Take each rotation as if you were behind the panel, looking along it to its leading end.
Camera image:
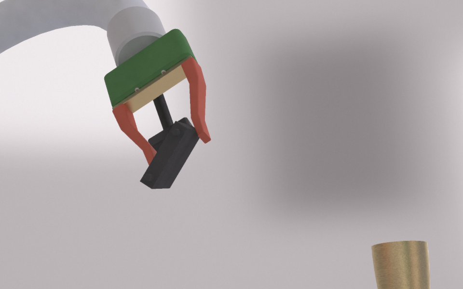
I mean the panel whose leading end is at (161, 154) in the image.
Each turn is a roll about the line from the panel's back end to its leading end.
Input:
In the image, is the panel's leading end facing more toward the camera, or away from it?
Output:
Toward
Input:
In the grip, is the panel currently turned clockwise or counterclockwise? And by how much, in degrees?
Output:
Clockwise, 27°
